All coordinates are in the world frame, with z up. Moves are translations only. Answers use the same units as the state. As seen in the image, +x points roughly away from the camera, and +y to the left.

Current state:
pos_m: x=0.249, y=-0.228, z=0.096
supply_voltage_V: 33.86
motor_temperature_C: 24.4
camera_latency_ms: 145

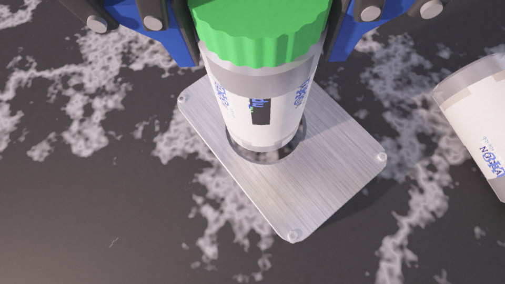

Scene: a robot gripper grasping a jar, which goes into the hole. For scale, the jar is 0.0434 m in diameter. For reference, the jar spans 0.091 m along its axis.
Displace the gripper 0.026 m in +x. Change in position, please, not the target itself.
x=0.026, y=0.000, z=0.000
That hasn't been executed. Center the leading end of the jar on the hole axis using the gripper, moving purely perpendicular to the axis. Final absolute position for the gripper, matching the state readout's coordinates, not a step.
x=0.247, y=-0.230, z=0.096
